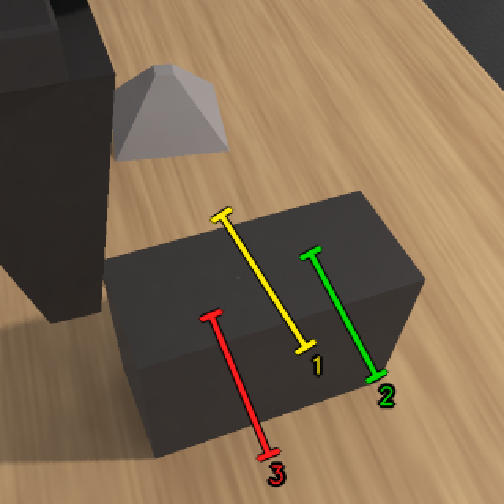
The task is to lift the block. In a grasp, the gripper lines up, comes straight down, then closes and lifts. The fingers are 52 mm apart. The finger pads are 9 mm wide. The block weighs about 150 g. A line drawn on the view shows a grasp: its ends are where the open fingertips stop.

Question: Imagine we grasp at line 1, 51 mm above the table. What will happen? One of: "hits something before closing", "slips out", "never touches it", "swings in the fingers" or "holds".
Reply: holds
